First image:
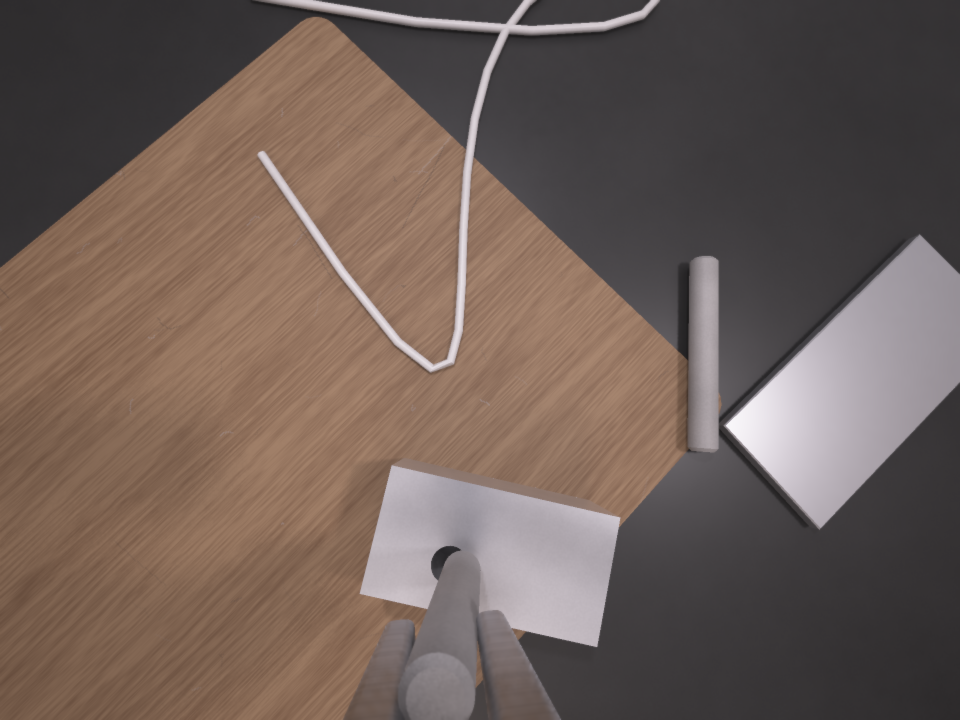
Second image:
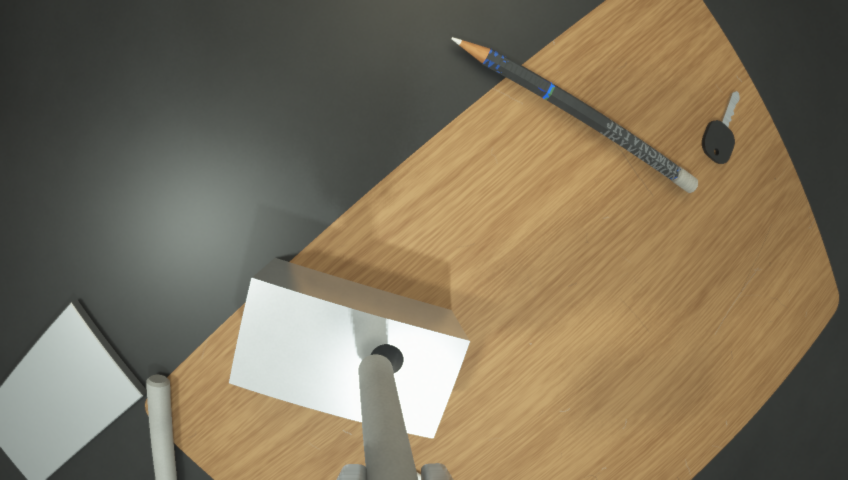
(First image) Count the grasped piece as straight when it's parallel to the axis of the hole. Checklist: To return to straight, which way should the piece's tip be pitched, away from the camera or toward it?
The tip should be pitched 3° toward the camera.
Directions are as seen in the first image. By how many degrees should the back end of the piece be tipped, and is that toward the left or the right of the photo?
3°, toward the right.
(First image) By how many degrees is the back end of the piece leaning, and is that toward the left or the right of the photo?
3°, toward the left.
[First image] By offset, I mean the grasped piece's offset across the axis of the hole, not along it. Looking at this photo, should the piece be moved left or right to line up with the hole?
It should be moved left.
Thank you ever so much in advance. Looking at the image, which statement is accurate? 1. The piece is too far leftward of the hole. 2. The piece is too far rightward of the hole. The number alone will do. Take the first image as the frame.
2
